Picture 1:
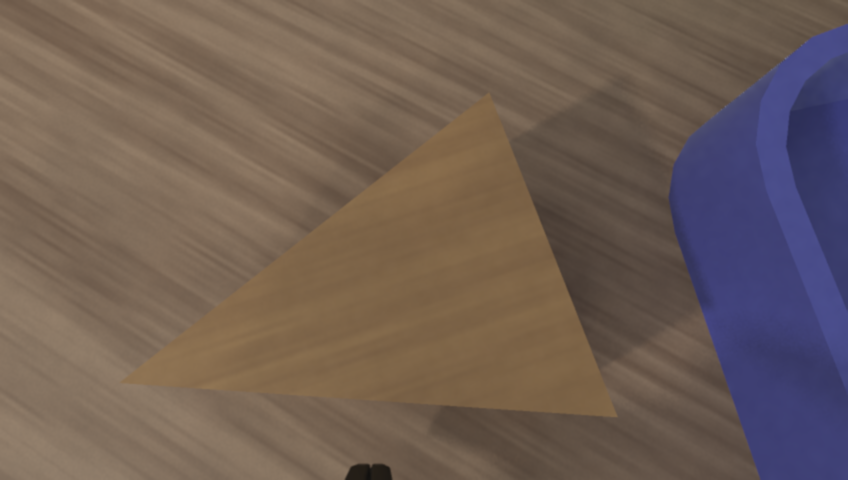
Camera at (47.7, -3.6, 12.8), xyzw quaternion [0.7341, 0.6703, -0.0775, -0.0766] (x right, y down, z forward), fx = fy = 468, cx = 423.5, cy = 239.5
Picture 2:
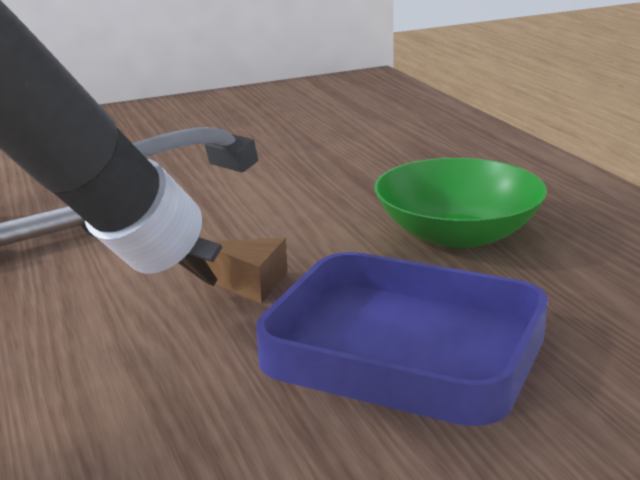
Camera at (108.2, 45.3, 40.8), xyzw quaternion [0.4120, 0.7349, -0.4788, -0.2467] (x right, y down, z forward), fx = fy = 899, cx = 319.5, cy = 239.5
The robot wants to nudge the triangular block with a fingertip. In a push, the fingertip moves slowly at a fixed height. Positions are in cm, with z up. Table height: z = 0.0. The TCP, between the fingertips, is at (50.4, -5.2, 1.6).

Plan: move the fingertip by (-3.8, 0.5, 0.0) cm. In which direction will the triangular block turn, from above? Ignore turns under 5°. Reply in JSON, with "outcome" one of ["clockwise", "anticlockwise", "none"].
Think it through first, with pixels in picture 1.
The push goes from (371, 473) to (382, 299).
In picture 1, it goes mostly up.
The center of mass is at (413, 297).
The push's line passes left of the center of mass.
Pushing up, left of the center of mass, turns it clockwise.
Answer: {"outcome": "clockwise"}
